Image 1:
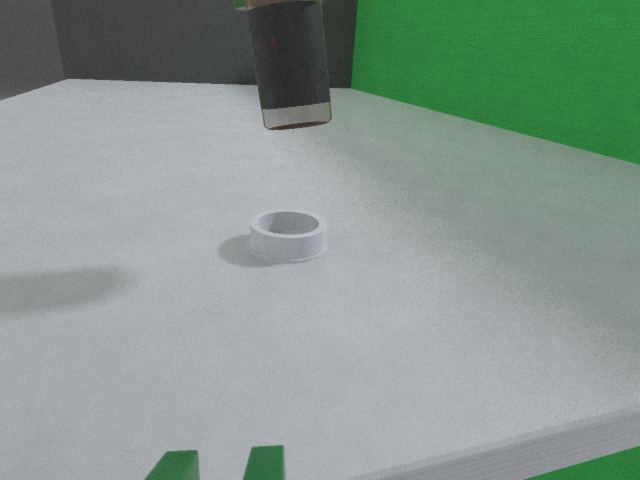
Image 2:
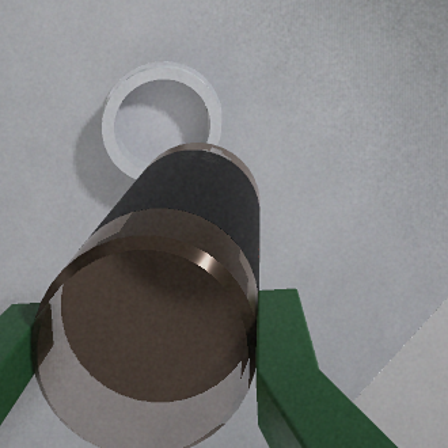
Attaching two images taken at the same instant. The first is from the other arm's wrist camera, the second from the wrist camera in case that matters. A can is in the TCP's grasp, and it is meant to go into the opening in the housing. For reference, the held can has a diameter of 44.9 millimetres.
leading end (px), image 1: (298, 125)
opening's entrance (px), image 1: (288, 222)
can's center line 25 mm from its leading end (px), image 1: (293, 85)
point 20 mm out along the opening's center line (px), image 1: (289, 197)
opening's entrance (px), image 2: (163, 126)
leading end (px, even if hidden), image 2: (198, 203)
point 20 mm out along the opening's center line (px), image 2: (162, 134)
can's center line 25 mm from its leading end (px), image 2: (187, 231)
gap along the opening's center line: 75.8 mm
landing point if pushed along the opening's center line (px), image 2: (189, 153)
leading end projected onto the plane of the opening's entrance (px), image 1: (294, 232)

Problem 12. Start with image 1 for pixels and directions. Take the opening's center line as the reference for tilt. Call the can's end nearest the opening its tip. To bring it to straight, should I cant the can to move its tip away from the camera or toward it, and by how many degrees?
Tip away from the camera, 5°

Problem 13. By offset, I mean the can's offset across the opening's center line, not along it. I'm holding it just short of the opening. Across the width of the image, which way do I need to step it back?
To the left.

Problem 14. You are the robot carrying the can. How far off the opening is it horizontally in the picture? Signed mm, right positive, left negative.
+4.9 mm

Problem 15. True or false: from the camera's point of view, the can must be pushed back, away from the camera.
True

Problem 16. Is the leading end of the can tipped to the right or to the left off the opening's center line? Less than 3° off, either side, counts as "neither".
right

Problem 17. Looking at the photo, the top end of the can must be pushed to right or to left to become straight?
right
